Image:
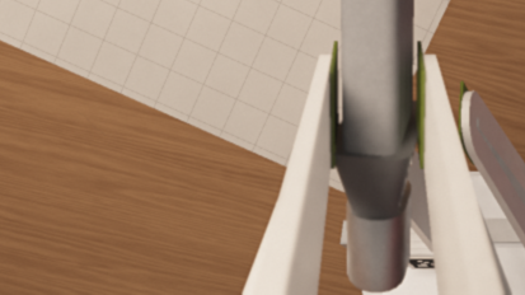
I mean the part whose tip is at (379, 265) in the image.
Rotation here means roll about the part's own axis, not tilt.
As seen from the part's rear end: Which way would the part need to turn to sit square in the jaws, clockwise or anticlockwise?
anticlockwise
